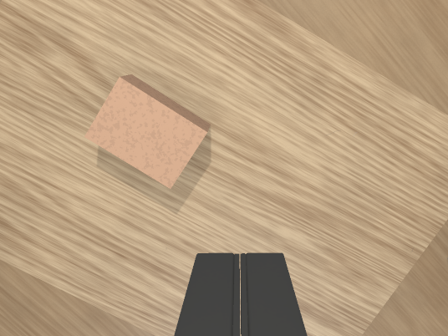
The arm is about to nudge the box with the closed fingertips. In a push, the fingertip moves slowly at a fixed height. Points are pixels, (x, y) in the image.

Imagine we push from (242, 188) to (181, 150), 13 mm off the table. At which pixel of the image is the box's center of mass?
(150, 130)

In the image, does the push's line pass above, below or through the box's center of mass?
Through it

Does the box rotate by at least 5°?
No
